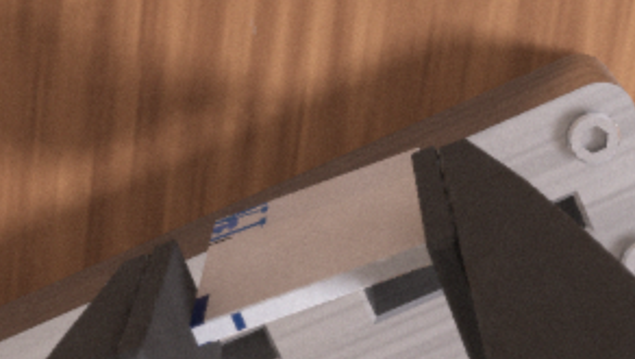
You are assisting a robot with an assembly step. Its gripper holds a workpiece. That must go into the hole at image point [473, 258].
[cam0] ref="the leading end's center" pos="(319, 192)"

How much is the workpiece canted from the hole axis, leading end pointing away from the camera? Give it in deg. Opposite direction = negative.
0
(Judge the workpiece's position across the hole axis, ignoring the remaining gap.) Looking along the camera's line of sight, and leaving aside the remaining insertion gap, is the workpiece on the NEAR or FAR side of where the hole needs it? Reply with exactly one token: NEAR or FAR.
NEAR
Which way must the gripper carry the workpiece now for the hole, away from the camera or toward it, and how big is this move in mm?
Away from the camera, 10.5 mm.
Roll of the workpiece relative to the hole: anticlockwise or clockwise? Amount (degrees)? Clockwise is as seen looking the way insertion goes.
clockwise, 4 degrees
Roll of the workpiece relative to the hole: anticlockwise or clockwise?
clockwise
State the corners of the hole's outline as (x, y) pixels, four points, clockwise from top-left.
(361, 287), (573, 196), (587, 228), (376, 318)
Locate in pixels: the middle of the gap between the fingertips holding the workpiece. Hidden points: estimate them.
(314, 252)
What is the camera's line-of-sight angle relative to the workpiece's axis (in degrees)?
17 degrees
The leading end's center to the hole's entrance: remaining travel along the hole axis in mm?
2.0 mm
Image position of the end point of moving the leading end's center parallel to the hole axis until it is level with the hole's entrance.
(319, 187)
